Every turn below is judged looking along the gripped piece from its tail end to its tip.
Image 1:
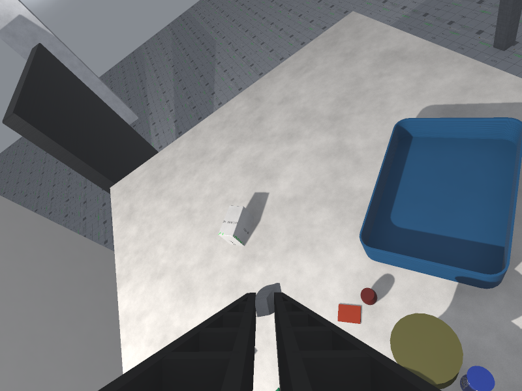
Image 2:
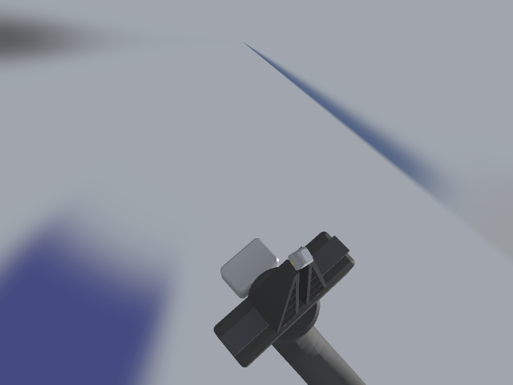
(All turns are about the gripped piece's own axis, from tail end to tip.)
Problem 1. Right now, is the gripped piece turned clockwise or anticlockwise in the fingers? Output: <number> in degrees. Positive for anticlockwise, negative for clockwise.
+11

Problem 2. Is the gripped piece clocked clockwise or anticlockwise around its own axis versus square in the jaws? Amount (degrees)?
anticlockwise, 11 degrees
